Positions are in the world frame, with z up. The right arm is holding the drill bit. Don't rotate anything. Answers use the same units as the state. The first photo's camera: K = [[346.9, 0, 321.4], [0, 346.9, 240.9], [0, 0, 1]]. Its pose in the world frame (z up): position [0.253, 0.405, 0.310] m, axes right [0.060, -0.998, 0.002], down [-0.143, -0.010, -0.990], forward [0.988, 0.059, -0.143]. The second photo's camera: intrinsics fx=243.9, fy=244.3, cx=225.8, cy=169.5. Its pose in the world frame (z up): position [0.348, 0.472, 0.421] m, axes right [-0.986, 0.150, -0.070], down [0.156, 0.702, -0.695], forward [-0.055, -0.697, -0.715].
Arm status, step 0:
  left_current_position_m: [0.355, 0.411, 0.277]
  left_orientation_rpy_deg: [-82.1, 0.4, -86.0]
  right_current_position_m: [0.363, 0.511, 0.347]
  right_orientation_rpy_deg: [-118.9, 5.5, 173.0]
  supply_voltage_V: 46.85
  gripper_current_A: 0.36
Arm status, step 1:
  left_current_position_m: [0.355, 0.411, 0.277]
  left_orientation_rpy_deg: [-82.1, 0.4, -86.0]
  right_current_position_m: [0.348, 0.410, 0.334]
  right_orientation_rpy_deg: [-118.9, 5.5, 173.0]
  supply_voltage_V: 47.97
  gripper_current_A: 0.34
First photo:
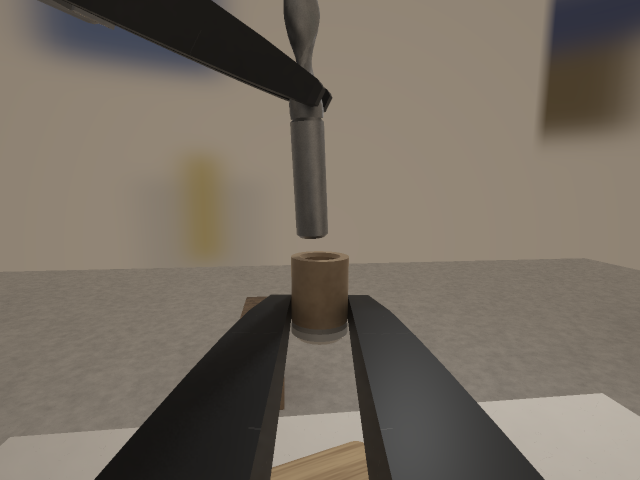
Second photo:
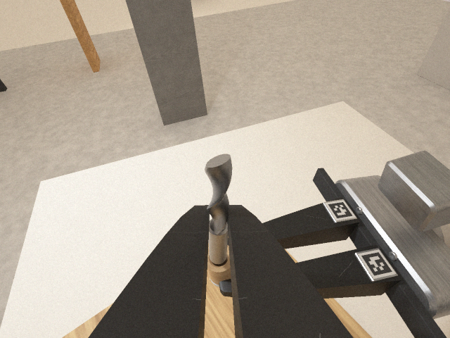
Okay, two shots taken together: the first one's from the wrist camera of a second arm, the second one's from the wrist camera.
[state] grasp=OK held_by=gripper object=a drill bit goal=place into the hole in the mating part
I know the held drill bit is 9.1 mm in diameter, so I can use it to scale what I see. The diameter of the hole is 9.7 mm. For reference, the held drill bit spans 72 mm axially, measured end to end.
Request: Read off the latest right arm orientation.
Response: [-118.9, 5.5, 173.0]
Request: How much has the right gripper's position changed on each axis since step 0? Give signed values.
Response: [-0.015, -0.101, -0.013]
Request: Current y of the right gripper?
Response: 0.410 m
